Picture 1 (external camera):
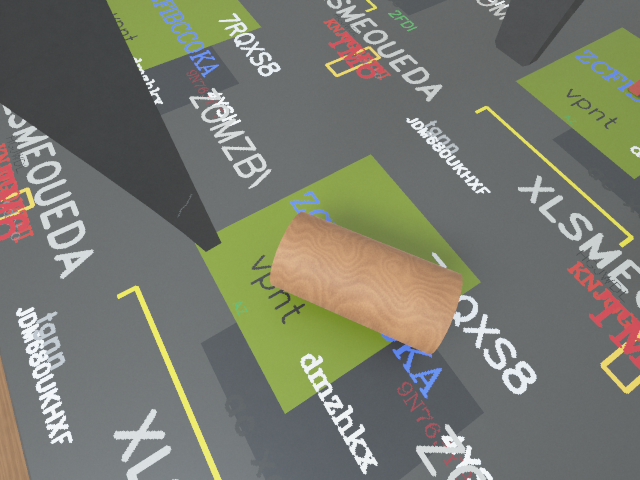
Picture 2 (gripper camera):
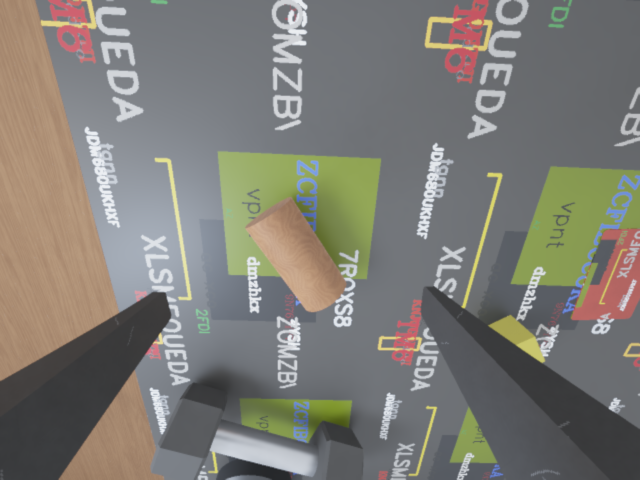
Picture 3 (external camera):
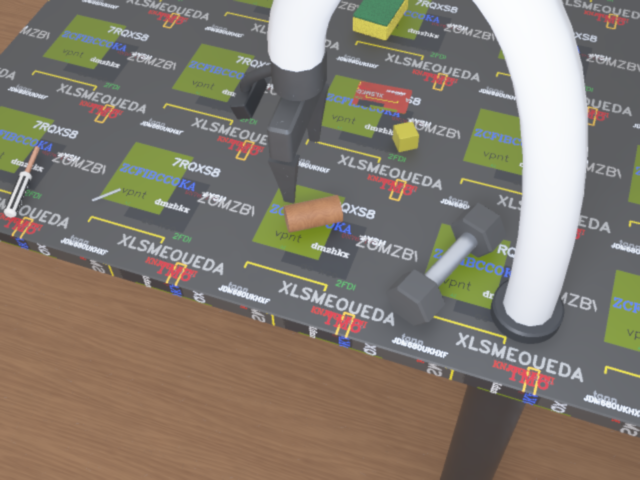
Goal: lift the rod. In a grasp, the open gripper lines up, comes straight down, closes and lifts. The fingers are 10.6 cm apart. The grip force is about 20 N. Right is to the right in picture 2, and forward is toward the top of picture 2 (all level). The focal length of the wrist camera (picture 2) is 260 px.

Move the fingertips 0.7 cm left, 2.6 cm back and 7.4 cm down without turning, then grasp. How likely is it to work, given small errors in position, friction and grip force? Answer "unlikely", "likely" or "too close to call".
too close to call

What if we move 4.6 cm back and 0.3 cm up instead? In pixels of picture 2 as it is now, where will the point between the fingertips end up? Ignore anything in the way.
(298, 389)

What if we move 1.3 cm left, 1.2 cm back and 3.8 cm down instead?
(279, 282)

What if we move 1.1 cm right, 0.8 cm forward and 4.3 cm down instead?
(320, 245)

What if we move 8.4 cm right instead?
(493, 299)
